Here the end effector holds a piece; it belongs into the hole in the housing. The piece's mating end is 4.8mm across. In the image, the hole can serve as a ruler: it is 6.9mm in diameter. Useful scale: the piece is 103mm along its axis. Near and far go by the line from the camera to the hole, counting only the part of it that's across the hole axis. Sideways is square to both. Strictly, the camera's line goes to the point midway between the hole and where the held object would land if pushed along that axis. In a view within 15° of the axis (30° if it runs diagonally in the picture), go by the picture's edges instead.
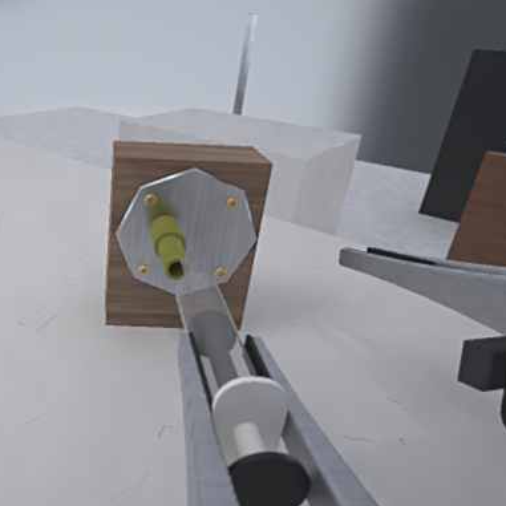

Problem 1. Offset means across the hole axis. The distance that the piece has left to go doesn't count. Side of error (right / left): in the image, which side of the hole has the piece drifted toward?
Right
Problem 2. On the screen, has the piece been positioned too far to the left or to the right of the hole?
It has been positioned too far to the right.
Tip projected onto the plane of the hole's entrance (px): [184, 257]
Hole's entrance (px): [177, 269]
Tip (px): [185, 260]
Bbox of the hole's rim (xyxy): [168, 261, 185, 276]
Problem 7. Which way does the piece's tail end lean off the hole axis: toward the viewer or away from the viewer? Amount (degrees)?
0.0 deg
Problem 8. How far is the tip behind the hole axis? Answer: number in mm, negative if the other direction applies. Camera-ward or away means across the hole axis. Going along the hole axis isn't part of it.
-4.1
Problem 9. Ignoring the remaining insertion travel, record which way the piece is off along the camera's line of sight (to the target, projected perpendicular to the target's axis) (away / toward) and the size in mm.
Toward, 4.1 mm
